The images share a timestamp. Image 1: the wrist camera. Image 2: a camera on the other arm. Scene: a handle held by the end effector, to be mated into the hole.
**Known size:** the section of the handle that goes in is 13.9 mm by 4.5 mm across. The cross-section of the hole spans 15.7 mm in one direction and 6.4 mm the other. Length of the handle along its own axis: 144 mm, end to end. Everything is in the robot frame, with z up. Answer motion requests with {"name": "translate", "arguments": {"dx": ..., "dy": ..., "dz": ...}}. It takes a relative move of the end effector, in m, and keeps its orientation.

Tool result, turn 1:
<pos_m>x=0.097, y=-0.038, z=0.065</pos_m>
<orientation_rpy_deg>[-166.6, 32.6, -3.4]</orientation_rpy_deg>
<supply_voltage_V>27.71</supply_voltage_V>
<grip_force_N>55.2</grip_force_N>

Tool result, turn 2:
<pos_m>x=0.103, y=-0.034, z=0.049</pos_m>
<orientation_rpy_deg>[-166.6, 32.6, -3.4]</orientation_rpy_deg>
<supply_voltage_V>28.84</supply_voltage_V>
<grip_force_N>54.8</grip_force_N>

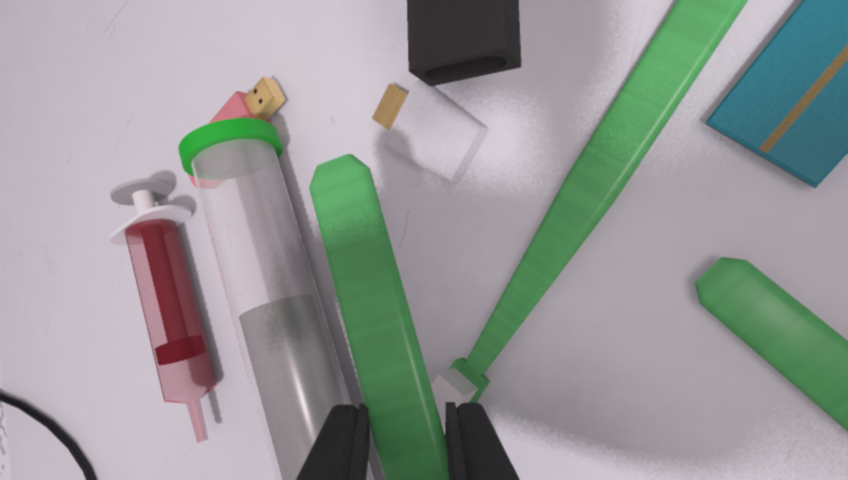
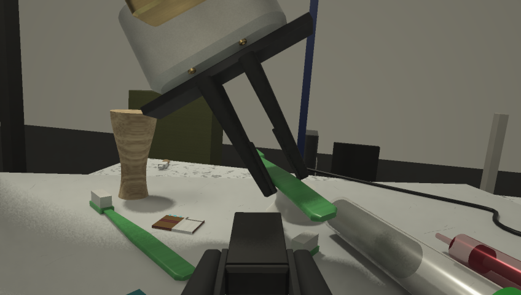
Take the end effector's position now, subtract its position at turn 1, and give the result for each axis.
x=0.006, y=0.004, z=-0.016
